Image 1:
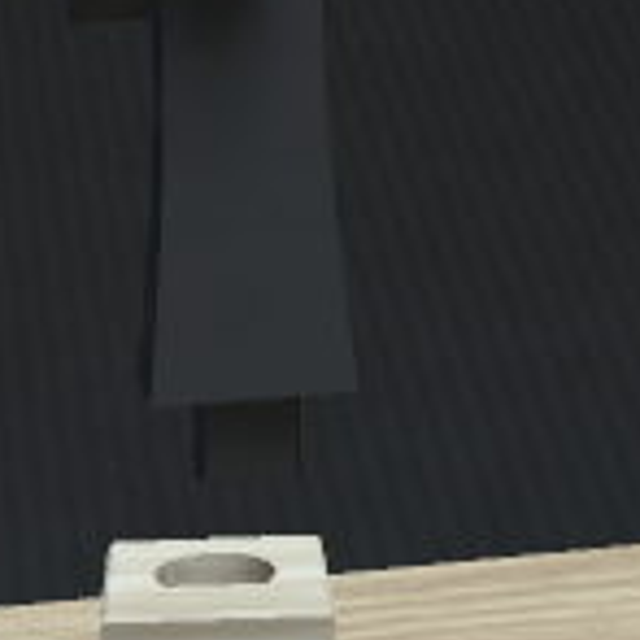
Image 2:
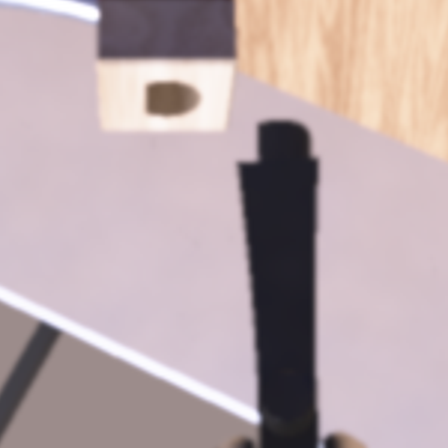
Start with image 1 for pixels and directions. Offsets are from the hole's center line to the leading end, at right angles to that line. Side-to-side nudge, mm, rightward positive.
-2.3 mm

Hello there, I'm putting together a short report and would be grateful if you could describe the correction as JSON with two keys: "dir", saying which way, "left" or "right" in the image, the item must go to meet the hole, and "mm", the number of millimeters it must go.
{"dir": "left", "mm": 2.3}

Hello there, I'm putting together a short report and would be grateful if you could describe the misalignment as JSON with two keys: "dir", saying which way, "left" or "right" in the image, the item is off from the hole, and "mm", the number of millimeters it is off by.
{"dir": "right", "mm": 2.3}

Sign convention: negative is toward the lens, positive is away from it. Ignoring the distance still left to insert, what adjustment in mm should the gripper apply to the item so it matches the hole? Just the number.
-11.8

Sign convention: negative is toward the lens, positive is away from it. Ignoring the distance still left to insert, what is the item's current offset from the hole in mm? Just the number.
11.8
